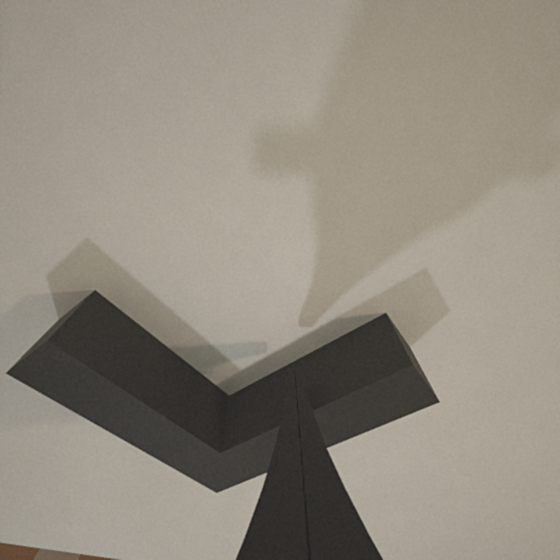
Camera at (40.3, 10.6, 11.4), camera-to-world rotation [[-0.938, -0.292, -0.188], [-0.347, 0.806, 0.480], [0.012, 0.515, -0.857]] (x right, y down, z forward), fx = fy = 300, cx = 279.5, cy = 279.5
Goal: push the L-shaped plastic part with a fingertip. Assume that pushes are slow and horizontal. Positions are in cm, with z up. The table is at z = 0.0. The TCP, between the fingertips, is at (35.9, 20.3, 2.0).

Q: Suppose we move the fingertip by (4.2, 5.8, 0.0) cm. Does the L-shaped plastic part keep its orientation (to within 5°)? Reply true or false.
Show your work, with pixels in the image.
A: The push goes from (294, 373) to (177, 427).
In the image, it goes mostly left.
The center of mass is at (233, 400). Projected to the push's height, it's at (232, 405).
The push's line passes through the center of mass.
Pushing left, through the center of mass, slides it with almost no turn.
Answer: true

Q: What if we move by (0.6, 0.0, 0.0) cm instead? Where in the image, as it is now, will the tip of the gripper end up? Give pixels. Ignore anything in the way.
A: (282, 370)

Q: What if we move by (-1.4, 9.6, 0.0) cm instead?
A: (258, 481)

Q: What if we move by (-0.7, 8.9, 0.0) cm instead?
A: (250, 473)
